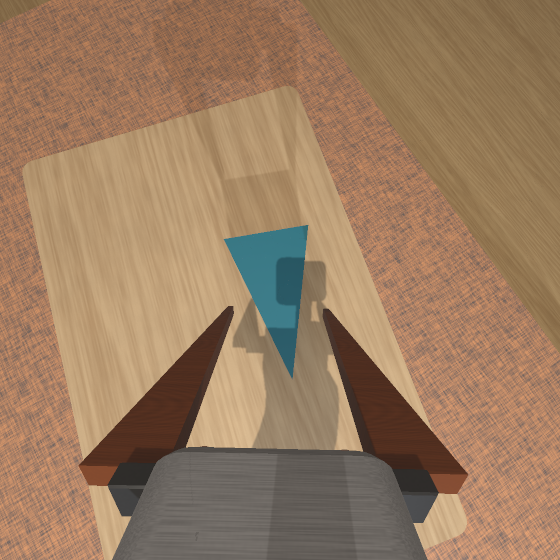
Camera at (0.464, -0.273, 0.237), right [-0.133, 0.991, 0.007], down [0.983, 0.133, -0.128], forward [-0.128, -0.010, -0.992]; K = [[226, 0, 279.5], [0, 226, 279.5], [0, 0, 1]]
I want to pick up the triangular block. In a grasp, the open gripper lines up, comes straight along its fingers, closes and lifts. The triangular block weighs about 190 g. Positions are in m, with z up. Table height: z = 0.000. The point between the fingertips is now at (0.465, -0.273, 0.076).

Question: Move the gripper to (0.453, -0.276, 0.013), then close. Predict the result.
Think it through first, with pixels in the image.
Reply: Open fingertips: (245, 297) and (308, 298)
Their height above the table: 0.013 m
Way in: clear.
The fingers overlap it by 0.035 m from their tips.
Width at the pads: 0.043 m
Once gripped, the pads press on it about 15° from head-on.
Weight: about 190 g
Center of mass: (274, 281)
The pads can hold that.
Answer: It's held firmly, and lifts cleanly.

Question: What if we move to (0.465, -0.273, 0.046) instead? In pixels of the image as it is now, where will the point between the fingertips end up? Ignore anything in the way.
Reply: (278, 310)

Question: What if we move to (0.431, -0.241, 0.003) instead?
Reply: (313, 281)
